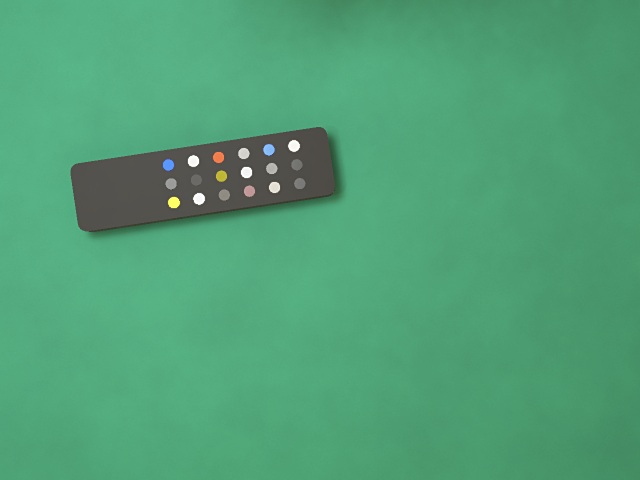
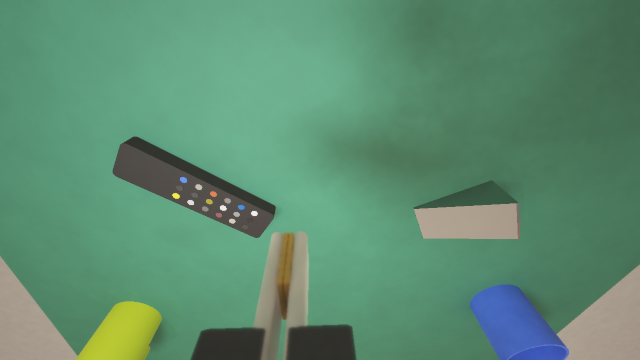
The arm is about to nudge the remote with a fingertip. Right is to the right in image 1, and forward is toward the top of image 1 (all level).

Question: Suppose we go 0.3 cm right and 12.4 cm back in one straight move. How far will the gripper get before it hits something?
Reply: All the way
